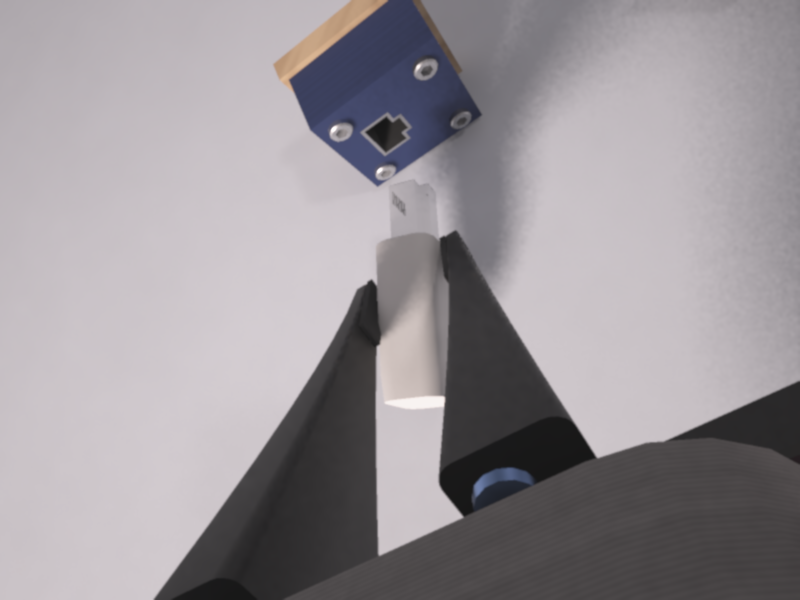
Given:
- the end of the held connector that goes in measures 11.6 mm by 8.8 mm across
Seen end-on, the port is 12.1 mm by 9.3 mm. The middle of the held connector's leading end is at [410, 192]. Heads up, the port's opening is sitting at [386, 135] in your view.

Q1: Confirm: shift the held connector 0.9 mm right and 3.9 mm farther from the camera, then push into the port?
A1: No. Swing the held connector's rear end 20° right and 2° closer to the camera, pivoting on its tip. Turn it 2° counterclockwise, as seen from its rear end. Then make that move, and guide it straight in.
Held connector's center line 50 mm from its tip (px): [423, 397]
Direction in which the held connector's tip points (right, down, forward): [-0.05, -0.95, 0.31]
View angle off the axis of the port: 51°
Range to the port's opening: 15.8 cm
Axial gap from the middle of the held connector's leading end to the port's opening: 22.1 mm
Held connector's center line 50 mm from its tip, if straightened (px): [501, 374]
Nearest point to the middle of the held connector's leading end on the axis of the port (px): [417, 198]
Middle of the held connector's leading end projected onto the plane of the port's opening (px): [378, 127]
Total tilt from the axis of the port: 20°
